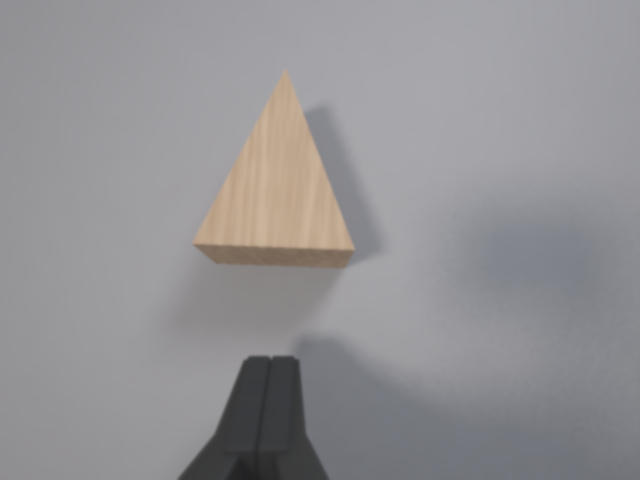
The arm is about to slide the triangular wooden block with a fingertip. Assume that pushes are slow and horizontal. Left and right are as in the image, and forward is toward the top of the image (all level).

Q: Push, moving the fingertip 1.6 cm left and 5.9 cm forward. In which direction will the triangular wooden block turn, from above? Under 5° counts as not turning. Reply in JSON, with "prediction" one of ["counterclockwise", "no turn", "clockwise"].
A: {"prediction": "clockwise"}
